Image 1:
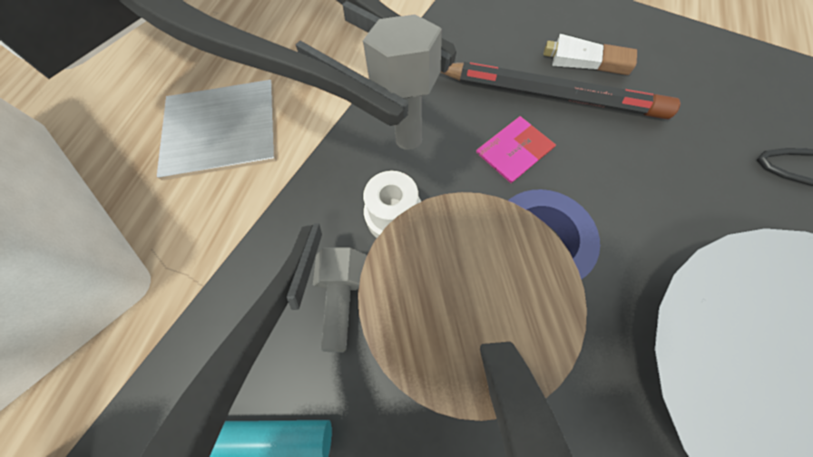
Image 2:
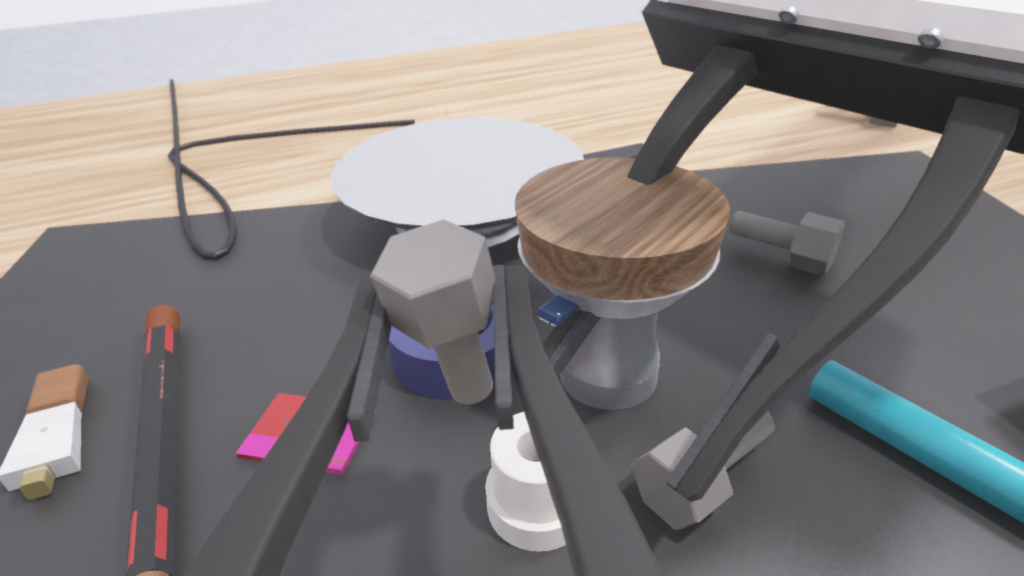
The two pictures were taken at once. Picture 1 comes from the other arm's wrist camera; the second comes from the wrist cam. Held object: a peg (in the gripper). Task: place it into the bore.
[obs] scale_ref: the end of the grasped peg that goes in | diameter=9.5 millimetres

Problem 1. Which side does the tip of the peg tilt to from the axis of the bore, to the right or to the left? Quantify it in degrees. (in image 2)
Right, 8 degrees

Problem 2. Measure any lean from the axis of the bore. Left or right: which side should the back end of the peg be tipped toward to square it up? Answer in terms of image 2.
Right

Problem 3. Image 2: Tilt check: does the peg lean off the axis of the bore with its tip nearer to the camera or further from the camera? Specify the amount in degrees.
Further, 7 degrees

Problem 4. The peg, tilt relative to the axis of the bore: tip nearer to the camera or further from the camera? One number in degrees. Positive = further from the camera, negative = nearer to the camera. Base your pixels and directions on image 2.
+7
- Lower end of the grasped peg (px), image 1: [409, 142]
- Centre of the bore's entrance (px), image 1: [390, 194]
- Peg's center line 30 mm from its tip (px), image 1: [404, 64]
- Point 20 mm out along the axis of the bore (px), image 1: [386, 167]
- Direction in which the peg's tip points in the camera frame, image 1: [0.06, 0.53, 0.84]
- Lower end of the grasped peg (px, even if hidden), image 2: [472, 389]
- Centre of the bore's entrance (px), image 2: [537, 443]
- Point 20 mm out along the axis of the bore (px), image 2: [535, 381]
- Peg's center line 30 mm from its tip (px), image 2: [439, 290]
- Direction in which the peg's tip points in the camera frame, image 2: [0.17, 0.72, 0.67]
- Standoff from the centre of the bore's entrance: 18.9 mm
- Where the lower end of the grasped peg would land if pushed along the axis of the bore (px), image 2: [478, 447]
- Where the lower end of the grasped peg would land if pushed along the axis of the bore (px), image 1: [410, 169]

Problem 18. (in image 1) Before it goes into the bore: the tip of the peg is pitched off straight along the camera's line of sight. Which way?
Toward the lens
